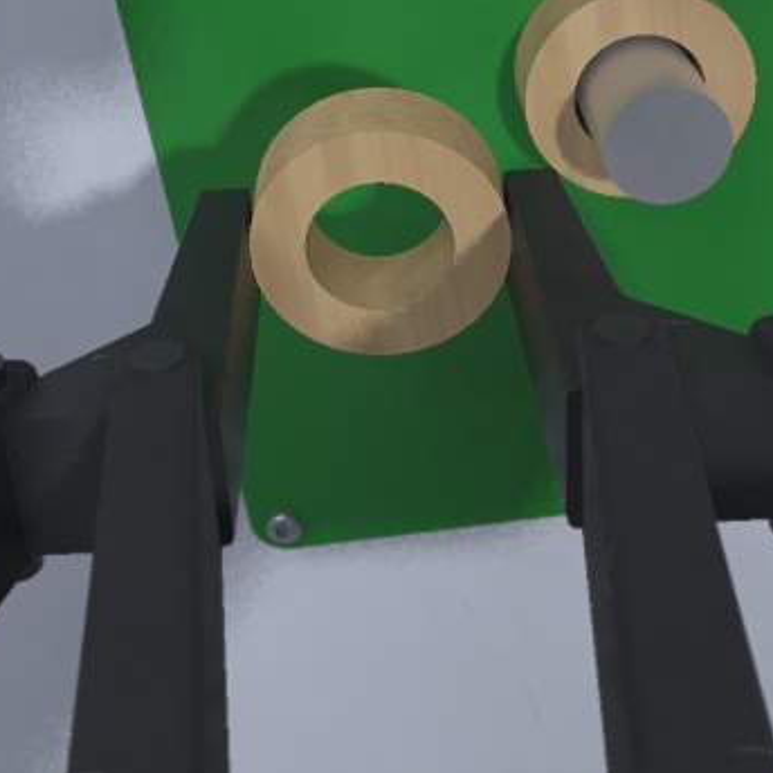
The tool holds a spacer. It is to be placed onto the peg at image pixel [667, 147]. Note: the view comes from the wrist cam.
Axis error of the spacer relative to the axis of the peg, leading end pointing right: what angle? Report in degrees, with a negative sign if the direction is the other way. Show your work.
Leading end at (378, 197)
10 mm back along its center line: (379, 243)
If it were straight, that would be at (380, 240)
The difference has a component of 2.0 px left
At about 9.29 px/mm, that's 2.0 / 9.29 = 0.2 mm
Its tail end leans asin(0.2 / 10) = 1° that way, so its leading end points right
Answer: 1
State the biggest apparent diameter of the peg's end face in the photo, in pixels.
132 px
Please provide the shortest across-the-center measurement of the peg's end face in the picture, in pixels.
113 px
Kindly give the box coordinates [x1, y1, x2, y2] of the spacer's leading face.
[256, 86, 500, 299]
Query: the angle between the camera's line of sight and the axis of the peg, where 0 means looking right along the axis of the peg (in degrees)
29°
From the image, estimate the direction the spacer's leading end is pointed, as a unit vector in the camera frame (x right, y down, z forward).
[0.04, -0.44, 0.90]
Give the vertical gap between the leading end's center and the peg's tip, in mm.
0.7 mm
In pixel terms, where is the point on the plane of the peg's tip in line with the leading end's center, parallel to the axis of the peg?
(377, 194)
